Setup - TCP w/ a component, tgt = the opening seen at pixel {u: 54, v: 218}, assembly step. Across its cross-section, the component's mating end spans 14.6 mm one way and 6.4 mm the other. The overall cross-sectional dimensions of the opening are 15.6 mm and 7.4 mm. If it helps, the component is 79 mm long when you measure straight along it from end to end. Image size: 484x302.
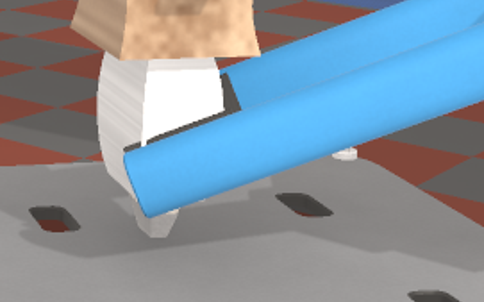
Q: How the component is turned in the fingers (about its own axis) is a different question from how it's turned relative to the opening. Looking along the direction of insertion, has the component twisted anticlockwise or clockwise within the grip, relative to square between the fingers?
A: anticlockwise
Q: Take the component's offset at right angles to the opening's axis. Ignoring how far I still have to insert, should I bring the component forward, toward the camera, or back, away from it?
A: I should bring it back.
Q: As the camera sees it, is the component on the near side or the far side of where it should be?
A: the near side
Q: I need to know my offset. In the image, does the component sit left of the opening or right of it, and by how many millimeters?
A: Right of it, 20.4 mm
